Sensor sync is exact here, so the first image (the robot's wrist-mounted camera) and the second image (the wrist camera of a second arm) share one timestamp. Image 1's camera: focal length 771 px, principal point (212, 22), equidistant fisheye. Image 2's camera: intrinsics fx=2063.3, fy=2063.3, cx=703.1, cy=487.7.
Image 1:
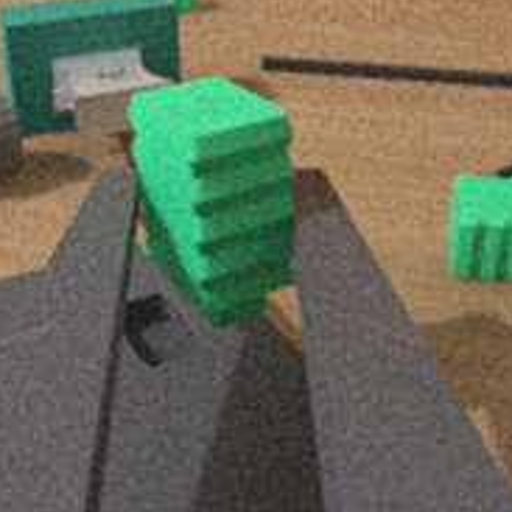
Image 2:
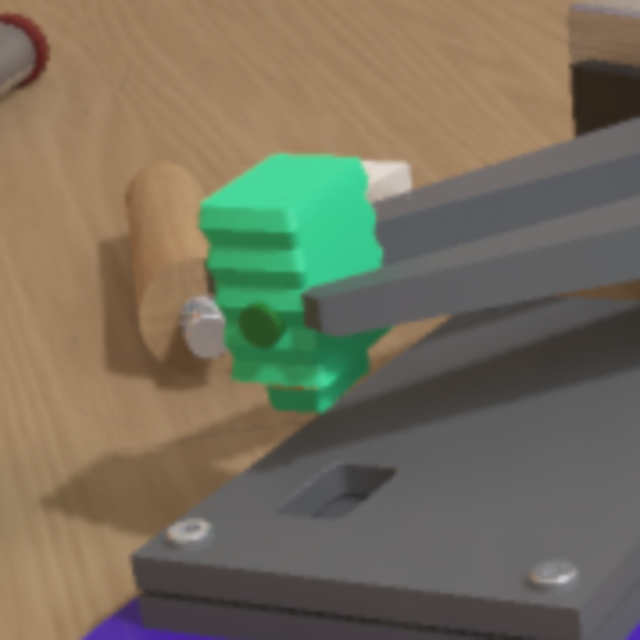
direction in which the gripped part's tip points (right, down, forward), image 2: [0.09, 0.88, 0.47]
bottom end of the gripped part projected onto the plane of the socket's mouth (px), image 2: (332, 457)
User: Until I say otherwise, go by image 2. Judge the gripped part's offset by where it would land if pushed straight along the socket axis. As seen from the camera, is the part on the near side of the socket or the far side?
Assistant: far
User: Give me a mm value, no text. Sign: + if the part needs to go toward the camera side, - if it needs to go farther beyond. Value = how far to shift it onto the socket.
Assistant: 11.4
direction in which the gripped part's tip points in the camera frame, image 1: [0.06, 0.97, 0.23]
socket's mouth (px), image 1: (156, 326)
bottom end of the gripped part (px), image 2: (321, 389)
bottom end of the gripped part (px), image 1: (218, 297)
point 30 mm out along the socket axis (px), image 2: (305, 273)
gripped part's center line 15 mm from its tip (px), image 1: (212, 205)
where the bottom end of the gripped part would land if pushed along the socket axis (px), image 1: (220, 349)
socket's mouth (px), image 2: (337, 489)
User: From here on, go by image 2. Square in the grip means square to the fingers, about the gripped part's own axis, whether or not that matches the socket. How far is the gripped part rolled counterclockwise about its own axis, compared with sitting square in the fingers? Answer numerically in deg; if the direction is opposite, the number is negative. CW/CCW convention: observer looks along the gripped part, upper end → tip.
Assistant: 27
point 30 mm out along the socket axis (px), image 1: (143, 158)
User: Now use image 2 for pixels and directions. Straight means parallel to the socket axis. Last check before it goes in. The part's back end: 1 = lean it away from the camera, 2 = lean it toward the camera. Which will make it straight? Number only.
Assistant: 1
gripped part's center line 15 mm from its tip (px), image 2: (301, 286)
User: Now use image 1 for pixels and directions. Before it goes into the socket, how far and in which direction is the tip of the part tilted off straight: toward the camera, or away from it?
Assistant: 4° toward the camera
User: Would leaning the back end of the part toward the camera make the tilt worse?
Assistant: No
